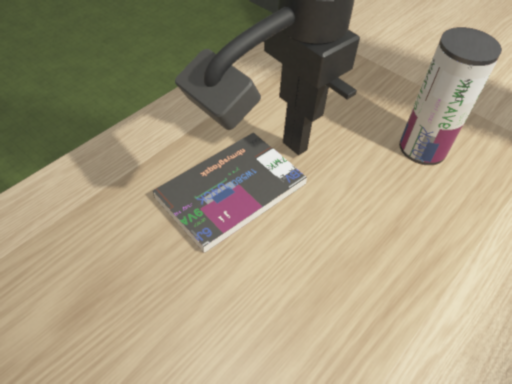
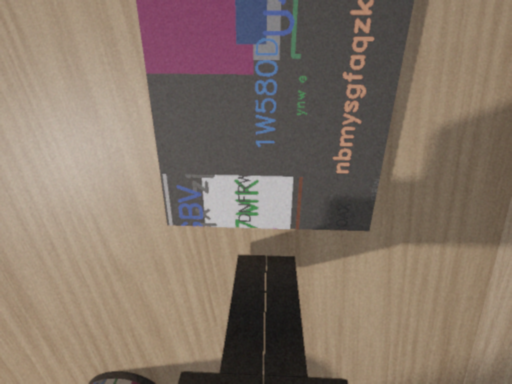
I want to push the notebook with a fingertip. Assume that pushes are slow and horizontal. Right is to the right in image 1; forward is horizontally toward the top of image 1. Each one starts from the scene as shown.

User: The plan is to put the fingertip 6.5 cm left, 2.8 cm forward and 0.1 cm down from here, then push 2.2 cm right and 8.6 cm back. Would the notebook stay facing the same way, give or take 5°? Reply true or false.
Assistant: false

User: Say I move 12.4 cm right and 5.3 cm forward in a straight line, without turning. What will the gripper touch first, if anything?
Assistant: The can

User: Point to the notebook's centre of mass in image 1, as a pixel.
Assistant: (231, 187)

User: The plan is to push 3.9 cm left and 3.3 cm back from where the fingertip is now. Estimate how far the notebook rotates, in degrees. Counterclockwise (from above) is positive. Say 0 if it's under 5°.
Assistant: 0

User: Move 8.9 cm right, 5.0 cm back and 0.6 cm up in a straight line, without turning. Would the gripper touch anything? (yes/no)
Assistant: no

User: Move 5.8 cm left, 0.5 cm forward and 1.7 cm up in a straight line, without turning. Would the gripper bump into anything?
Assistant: No.

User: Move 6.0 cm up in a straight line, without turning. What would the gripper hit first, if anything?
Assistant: Nothing

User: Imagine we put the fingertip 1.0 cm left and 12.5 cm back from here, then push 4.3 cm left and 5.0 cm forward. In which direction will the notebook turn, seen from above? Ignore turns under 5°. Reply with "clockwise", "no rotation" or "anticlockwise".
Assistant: no rotation

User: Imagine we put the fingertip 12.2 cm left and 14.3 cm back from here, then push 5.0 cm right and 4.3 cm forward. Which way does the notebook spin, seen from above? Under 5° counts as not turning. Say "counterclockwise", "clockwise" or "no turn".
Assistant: counterclockwise

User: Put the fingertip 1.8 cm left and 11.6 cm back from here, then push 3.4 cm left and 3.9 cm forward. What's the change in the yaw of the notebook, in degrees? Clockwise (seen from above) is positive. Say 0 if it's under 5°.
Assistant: 0

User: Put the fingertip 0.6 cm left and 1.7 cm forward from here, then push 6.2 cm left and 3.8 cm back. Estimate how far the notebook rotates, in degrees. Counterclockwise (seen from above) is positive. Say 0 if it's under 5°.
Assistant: 11

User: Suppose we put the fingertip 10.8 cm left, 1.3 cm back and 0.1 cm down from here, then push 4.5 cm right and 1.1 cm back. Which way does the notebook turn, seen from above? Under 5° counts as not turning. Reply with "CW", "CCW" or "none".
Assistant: CW

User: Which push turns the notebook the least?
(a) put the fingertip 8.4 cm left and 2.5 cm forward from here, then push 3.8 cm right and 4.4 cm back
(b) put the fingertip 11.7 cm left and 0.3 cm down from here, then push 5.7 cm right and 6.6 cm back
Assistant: (b)

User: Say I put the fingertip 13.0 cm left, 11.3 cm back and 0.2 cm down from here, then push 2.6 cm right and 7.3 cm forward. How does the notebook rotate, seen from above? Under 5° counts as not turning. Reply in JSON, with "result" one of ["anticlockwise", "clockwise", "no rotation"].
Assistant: {"result": "clockwise"}

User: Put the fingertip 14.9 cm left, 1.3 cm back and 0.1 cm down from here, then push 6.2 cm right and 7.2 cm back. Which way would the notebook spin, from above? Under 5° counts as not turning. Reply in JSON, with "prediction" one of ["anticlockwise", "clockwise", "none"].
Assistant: {"prediction": "anticlockwise"}

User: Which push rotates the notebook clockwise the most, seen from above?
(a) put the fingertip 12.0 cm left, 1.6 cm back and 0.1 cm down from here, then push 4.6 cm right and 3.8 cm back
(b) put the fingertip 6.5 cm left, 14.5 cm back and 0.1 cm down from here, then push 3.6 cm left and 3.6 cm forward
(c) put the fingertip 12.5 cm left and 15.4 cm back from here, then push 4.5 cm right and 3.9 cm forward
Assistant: (b)

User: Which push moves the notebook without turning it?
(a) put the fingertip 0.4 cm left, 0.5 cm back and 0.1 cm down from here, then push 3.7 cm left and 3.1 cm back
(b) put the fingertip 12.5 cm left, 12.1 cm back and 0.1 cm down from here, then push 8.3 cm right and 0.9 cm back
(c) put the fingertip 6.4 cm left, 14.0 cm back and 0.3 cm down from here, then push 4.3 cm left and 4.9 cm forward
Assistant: (a)
